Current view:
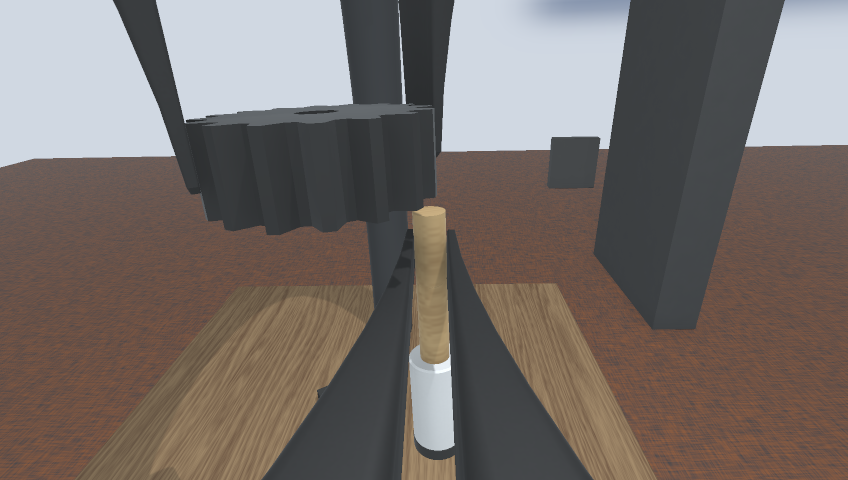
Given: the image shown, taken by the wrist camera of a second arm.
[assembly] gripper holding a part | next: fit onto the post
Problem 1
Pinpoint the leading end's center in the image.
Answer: [327, 195]

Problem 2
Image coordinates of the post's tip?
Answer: [428, 211]

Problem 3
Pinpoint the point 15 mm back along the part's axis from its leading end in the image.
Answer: [319, 134]

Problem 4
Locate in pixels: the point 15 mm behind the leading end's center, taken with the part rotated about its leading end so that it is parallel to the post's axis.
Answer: [319, 134]

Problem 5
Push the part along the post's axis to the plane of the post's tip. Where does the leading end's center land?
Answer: [332, 233]

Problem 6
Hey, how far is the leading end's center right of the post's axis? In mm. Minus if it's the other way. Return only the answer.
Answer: -26.7

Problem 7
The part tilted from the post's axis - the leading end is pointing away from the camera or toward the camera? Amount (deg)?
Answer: 0°

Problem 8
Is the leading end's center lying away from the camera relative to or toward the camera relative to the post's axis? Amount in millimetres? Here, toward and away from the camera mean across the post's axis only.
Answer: 12.8 mm toward

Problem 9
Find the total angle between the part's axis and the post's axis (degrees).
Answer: 0
